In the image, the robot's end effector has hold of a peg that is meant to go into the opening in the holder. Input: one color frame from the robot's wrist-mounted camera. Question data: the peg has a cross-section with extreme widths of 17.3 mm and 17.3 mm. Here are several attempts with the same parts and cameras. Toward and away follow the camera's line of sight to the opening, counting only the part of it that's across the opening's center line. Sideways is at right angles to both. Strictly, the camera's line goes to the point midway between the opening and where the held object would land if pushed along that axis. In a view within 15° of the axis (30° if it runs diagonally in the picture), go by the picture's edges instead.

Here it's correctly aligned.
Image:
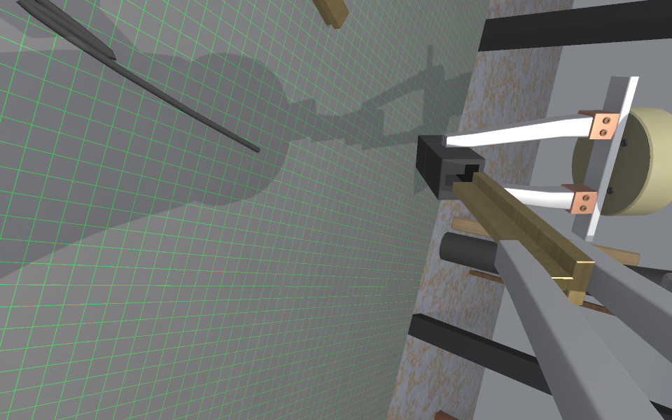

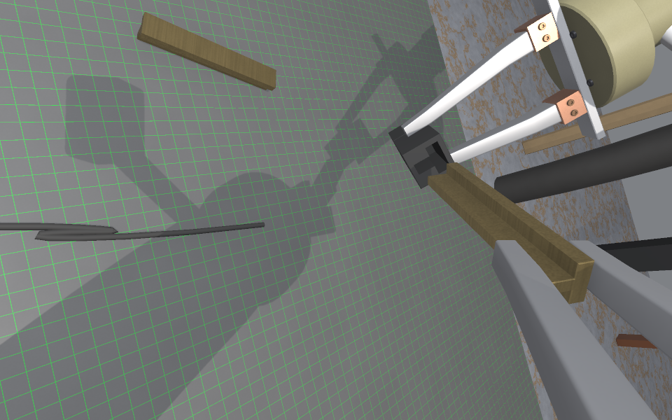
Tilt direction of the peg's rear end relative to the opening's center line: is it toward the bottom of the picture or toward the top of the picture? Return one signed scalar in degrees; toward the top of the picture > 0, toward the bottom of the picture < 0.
-3

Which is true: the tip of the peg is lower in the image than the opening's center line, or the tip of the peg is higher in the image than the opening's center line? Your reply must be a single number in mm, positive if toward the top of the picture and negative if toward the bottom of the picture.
-3.5

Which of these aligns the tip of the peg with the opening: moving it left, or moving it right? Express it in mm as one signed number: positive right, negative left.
-2.2

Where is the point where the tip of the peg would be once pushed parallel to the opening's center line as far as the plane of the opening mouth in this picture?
(433, 167)

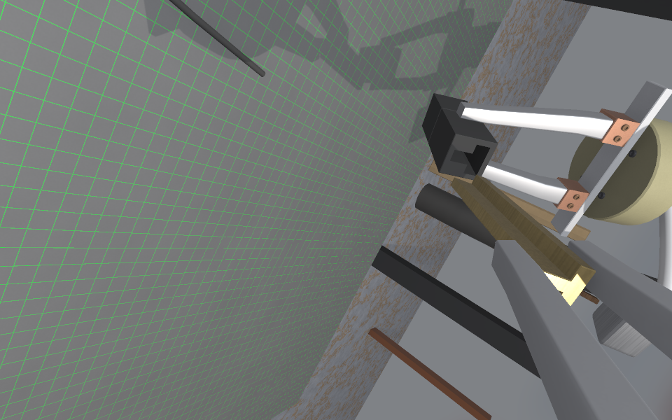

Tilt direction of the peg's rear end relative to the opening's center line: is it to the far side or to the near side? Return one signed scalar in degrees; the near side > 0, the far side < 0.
9

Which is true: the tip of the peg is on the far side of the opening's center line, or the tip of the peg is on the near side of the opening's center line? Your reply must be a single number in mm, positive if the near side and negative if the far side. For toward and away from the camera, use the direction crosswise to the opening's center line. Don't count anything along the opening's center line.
-8.8

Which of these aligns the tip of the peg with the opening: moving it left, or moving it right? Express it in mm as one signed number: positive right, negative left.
8.0

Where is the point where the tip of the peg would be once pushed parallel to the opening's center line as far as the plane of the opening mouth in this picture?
(460, 175)

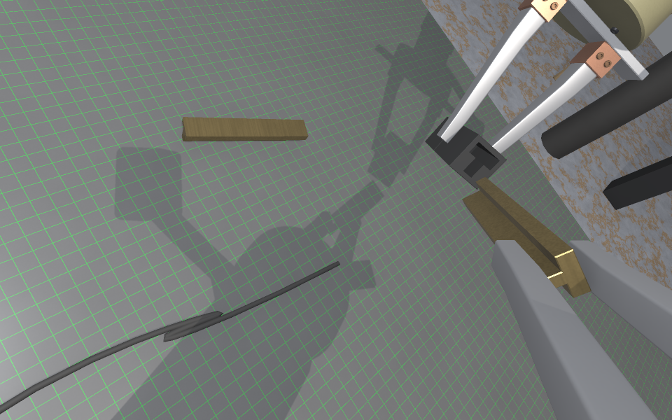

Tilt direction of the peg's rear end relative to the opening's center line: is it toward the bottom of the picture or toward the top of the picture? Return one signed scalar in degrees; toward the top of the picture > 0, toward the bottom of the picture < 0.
4

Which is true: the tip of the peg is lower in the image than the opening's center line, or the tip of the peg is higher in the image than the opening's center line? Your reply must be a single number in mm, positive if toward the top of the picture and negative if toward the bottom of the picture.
-13.0

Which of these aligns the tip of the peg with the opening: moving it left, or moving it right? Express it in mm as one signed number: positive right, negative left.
7.8

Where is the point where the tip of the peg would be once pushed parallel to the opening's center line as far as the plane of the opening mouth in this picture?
(463, 181)

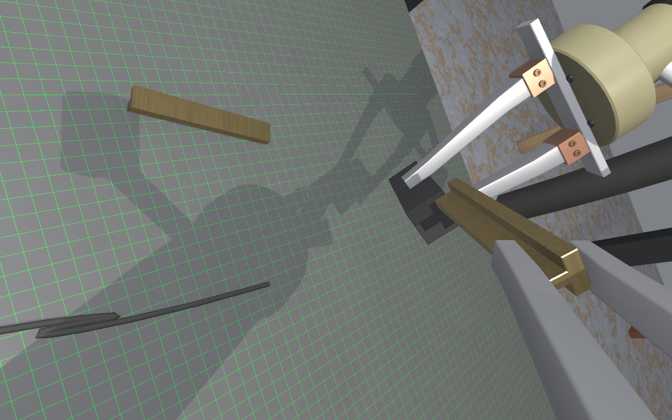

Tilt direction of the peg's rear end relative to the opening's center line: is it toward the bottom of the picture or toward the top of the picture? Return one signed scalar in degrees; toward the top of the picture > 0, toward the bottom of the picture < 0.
3

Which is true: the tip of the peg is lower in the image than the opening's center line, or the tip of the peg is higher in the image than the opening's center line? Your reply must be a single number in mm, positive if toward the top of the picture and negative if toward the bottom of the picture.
15.8

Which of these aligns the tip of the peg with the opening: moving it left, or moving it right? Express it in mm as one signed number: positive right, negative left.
-5.5

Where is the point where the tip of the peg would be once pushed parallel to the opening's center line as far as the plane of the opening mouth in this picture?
(446, 194)

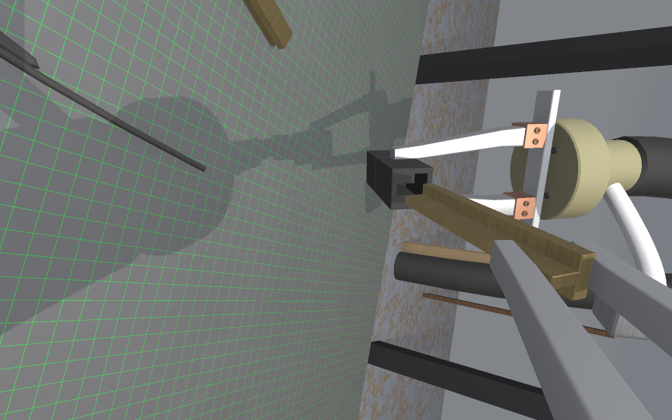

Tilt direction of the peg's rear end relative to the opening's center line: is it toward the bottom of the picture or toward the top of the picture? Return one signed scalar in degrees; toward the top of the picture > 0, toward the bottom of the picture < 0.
0

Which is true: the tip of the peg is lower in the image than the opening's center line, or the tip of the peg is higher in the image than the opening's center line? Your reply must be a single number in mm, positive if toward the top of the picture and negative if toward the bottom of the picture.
-1.5

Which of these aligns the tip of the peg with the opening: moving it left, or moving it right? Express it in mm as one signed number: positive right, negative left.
1.7

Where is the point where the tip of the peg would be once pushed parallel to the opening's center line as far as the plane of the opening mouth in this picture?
(409, 191)

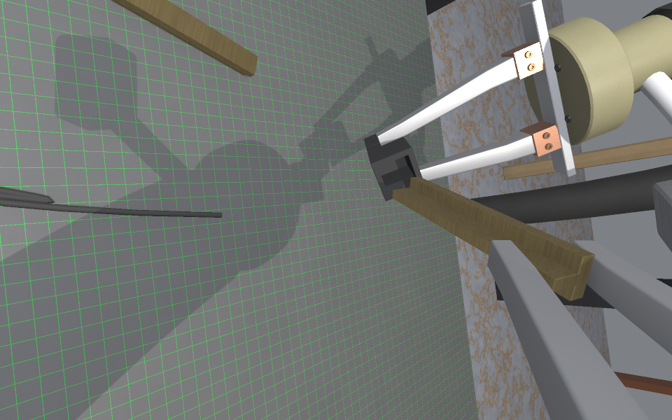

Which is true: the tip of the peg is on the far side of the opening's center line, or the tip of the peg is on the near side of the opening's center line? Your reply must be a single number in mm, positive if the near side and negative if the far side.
-5.3

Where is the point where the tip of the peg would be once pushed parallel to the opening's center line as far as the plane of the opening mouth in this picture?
(400, 183)

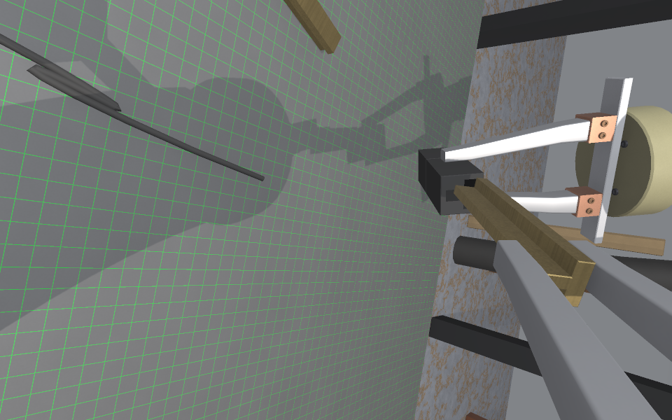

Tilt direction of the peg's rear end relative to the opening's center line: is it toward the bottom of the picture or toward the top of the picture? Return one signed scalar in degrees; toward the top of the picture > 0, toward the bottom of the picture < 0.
1

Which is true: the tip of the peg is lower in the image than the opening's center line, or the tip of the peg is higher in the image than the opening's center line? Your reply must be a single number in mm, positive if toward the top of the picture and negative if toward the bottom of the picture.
6.6

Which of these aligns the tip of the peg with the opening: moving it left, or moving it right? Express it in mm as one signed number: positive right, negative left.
0.0

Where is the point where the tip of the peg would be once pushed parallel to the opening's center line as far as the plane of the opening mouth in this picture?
(463, 184)
